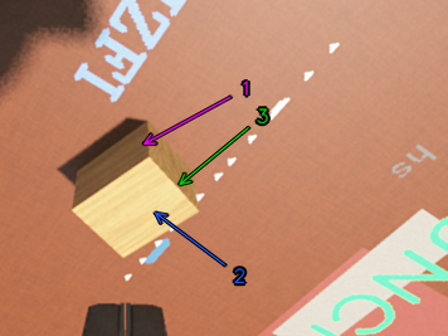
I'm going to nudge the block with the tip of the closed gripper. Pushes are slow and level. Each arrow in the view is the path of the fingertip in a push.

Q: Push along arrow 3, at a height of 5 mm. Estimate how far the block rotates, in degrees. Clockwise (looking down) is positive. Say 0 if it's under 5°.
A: 21
